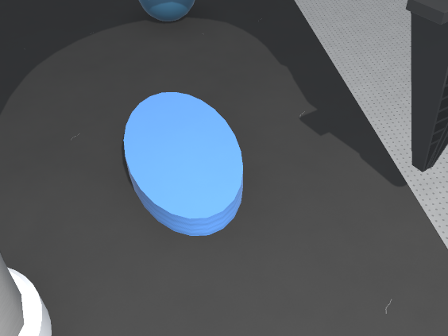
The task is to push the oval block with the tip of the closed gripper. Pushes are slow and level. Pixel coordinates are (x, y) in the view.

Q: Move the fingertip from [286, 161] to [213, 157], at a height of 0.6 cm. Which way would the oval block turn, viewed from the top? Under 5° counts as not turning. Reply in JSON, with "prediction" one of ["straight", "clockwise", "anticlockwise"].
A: {"prediction": "straight"}
